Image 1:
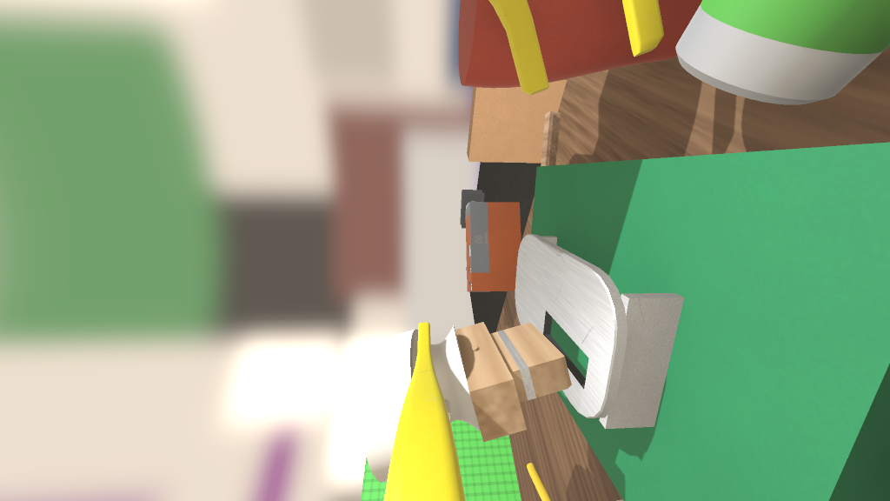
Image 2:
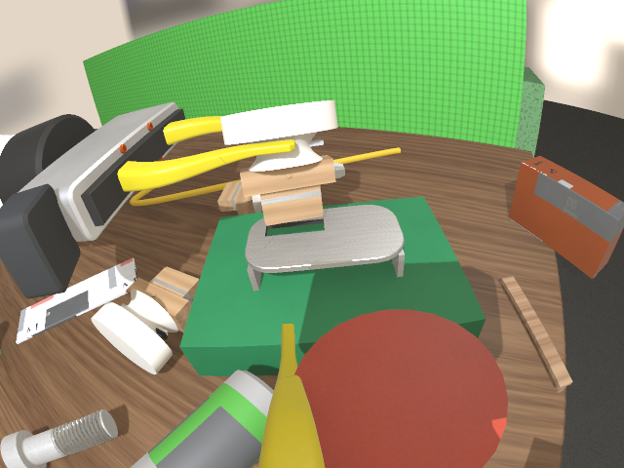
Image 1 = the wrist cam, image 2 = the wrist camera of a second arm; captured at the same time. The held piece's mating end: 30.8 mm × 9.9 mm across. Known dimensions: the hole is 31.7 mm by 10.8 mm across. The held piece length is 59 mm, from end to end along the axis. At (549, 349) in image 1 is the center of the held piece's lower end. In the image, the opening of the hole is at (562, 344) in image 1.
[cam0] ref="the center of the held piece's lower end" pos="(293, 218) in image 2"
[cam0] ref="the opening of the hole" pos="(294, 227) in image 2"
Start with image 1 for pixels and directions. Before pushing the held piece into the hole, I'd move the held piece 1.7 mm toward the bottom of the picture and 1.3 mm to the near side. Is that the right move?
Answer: Not yet. That move goes the wrong way. Tilt the held piece's back end 13.7 degrees toward the top of the picture and 7.9 degrees to the near side, pivoting on its tip. Twist it 9.4 degrees clockwise, as seen from its back end. Move the held piece 1.7 mm toward the top of the picture and 1.3 mm to the near side. Then guide it straight in.

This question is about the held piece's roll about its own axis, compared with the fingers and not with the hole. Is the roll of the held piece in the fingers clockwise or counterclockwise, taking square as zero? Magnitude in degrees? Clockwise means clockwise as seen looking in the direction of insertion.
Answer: 12.0 degrees counterclockwise
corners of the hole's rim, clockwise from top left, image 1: (545, 310), (588, 358), (584, 389), (543, 334)
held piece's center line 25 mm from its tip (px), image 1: (480, 369)
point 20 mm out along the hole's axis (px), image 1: (505, 345)
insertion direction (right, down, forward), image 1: [1.00, 0.00, 0.07]
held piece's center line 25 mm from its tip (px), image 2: (286, 172)
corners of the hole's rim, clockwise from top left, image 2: (266, 224), (323, 218), (324, 230), (264, 236)
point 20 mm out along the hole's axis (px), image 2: (289, 195)
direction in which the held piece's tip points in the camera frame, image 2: [0.13, 0.93, 0.34]
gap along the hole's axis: 4.5 mm
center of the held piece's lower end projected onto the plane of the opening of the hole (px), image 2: (295, 225)
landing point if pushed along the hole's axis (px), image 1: (561, 349)
